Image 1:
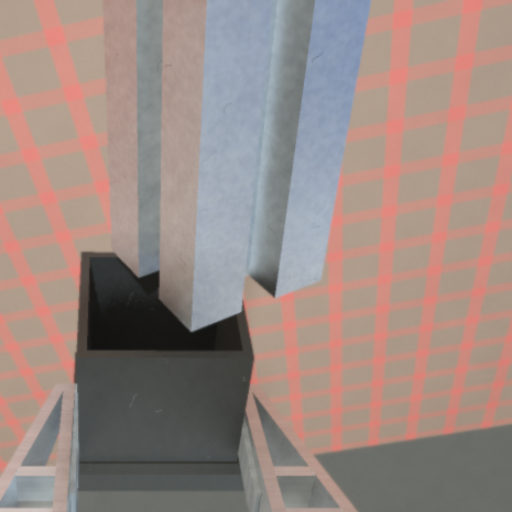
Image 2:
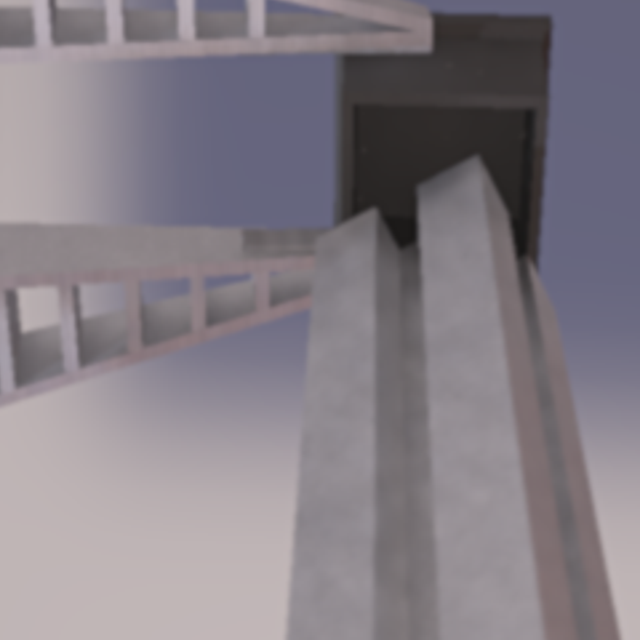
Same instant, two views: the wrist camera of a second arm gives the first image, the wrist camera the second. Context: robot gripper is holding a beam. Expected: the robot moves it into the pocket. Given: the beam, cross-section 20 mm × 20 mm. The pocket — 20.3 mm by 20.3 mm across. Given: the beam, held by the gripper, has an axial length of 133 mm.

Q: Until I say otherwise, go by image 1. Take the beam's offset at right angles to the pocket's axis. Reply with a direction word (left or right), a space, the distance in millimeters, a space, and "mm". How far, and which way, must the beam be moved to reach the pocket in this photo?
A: left 6.6 mm

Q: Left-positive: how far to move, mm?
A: 6.6 mm

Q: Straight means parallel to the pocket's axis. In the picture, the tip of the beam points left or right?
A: right

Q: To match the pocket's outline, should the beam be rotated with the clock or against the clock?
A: with
